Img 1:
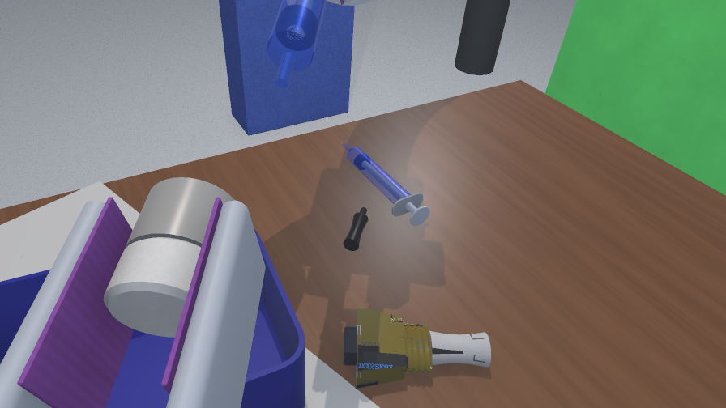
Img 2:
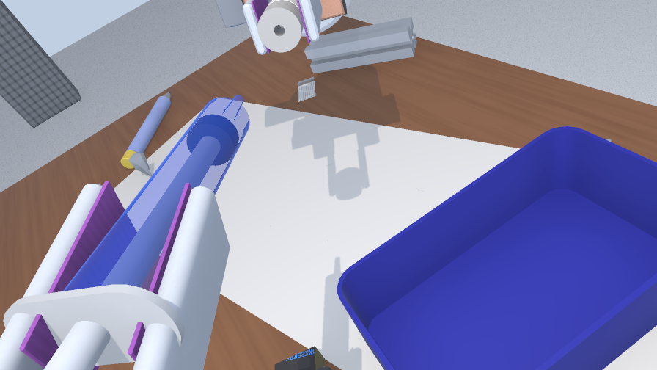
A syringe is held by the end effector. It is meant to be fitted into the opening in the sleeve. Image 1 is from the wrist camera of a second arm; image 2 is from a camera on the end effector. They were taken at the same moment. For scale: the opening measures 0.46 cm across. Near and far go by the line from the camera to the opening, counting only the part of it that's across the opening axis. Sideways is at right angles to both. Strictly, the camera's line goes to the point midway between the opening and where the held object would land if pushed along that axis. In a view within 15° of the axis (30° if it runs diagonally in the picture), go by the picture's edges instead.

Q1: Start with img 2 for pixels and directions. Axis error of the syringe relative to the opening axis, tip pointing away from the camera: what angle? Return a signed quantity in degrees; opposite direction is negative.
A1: 0
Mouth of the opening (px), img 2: (279, 30)
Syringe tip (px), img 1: (281, 83)
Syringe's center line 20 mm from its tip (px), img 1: (292, 43)
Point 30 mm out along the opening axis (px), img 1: (227, 115)
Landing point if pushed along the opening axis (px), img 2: (263, 49)
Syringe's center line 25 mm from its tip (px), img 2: (217, 133)
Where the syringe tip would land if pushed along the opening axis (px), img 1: (245, 227)
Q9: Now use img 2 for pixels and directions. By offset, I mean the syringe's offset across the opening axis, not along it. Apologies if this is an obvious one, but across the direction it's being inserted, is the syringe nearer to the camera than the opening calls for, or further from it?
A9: further
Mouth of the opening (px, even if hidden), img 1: (195, 208)
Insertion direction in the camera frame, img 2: [0.03, -0.57, 0.82]
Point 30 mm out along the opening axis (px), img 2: (269, 54)
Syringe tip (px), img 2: (238, 99)
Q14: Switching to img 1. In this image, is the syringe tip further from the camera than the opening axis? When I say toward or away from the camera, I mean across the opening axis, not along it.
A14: Yes
